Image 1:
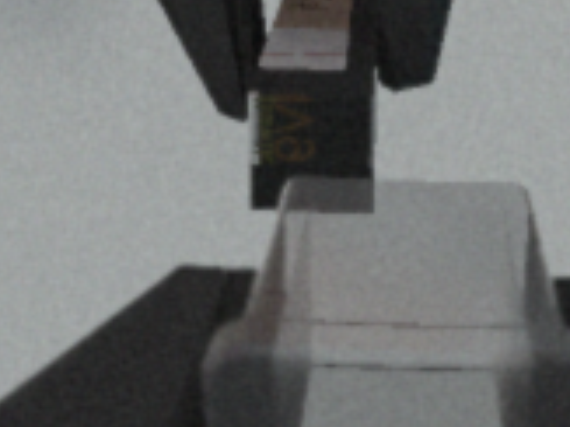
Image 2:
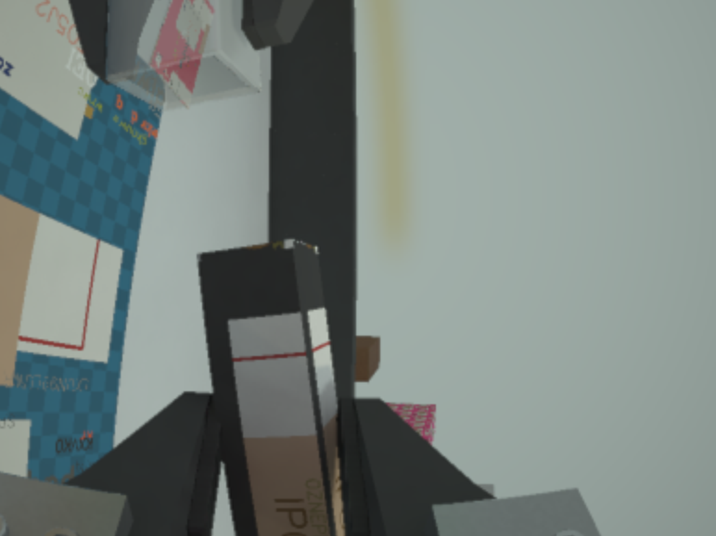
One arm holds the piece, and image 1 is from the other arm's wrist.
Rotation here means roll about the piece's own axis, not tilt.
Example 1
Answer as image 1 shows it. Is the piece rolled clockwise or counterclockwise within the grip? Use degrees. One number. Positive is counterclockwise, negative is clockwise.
-17
